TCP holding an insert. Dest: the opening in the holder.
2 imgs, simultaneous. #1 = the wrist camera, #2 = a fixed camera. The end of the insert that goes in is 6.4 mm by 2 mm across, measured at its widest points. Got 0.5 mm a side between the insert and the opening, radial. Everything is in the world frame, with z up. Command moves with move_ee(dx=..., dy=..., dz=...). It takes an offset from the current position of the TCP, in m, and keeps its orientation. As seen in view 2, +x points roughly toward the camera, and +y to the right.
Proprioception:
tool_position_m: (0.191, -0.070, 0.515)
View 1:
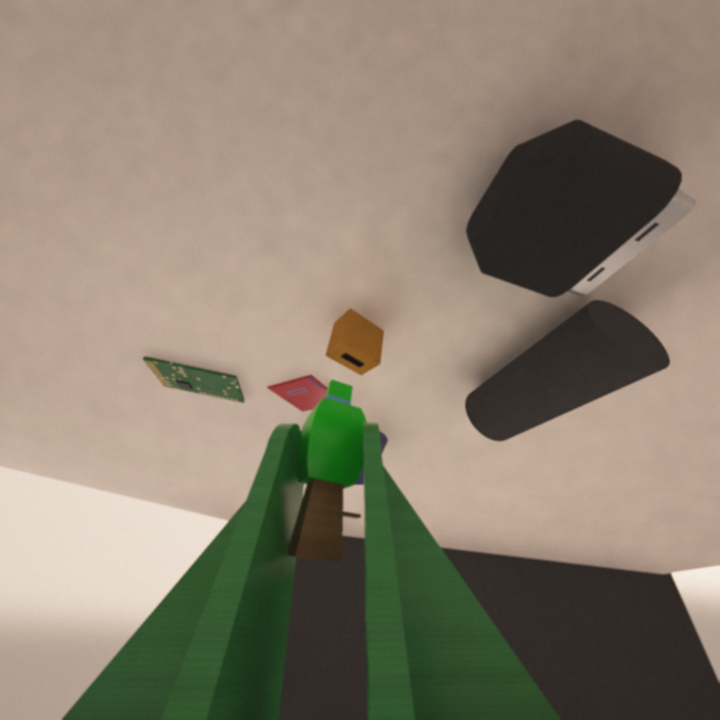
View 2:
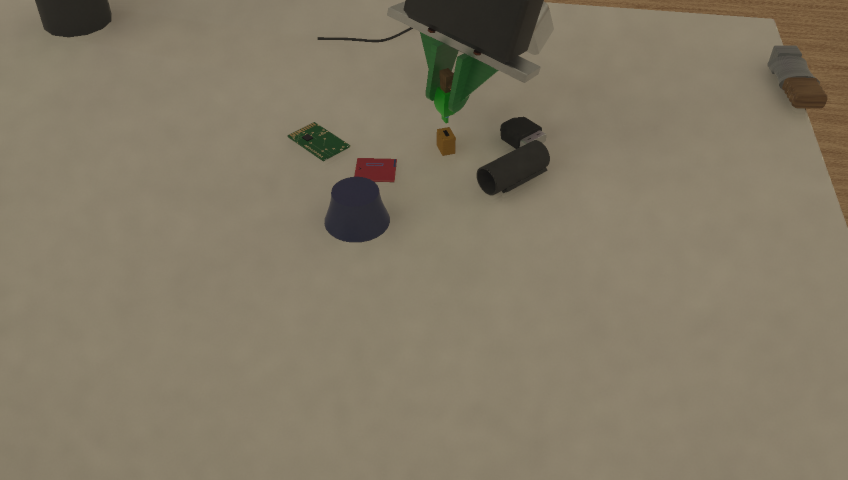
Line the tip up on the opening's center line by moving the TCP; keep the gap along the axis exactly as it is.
move_ee(dx=0.002, dy=0.001, dz=0.000)
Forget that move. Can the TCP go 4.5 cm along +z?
move_ee(dx=0.000, dy=0.000, dz=0.045)
